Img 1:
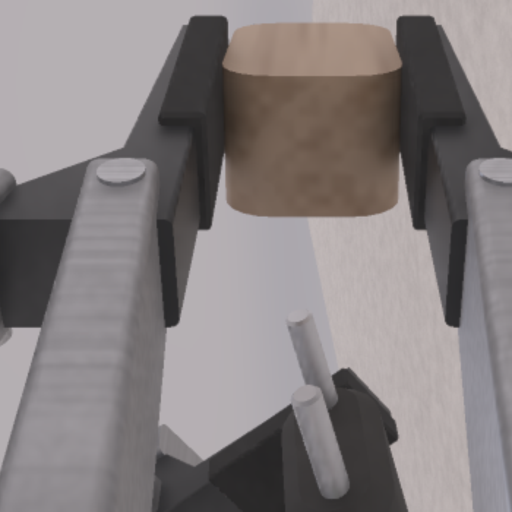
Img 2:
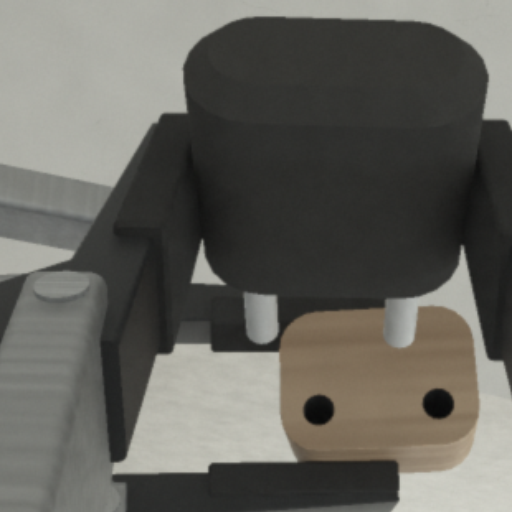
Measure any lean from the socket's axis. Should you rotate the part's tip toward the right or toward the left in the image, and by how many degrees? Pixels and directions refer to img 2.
Toward the right, 6°
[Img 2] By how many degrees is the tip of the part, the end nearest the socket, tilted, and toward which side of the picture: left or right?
6° to the left
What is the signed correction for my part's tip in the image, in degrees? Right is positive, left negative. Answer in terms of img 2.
6°
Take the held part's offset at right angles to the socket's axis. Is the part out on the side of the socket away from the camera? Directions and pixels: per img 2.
Yes
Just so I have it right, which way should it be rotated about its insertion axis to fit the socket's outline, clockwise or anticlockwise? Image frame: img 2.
Anticlockwise
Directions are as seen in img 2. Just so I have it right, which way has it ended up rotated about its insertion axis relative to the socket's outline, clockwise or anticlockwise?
Clockwise
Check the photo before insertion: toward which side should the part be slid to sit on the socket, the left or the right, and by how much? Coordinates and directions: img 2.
The right, 5.5 mm
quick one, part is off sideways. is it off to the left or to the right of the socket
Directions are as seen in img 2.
to the left
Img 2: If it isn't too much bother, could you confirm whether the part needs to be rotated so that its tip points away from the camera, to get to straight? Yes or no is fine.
Yes
